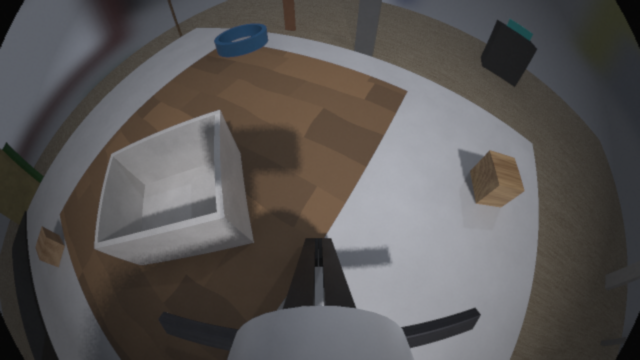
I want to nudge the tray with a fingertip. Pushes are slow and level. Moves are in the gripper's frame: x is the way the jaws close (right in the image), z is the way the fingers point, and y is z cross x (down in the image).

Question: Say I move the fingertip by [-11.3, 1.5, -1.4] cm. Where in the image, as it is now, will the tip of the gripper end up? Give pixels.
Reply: [174, 259]

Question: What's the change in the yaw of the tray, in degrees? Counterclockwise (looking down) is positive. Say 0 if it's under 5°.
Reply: 0
